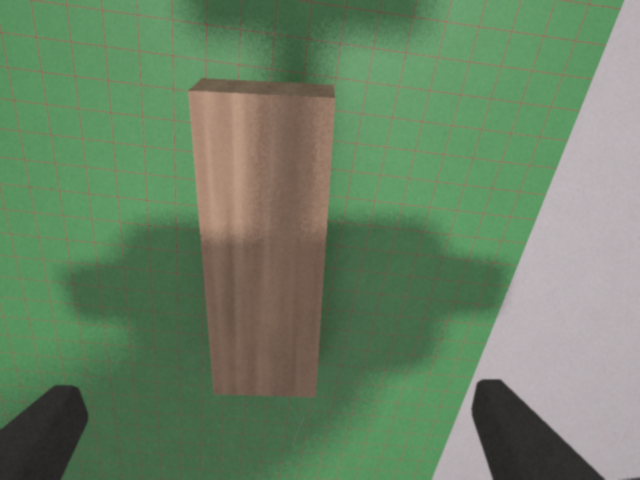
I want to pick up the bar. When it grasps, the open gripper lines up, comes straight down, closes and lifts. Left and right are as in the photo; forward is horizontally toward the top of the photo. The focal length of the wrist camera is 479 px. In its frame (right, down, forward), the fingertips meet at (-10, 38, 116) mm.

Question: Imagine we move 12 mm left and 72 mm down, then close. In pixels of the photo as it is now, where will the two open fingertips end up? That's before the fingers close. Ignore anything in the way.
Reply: (133, 247) and (387, 244)

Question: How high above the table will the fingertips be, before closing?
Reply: 9 mm

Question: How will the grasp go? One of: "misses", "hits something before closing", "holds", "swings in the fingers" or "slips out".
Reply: holds

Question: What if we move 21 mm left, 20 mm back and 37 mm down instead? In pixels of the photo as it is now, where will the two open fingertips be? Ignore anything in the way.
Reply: (81, 355) and (367, 351)

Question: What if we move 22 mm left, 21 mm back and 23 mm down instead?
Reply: (60, 391) and (369, 386)

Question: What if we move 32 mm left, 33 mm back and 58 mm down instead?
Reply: (83, 343) and (330, 339)

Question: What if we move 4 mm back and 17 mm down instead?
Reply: (113, 361) and (453, 356)
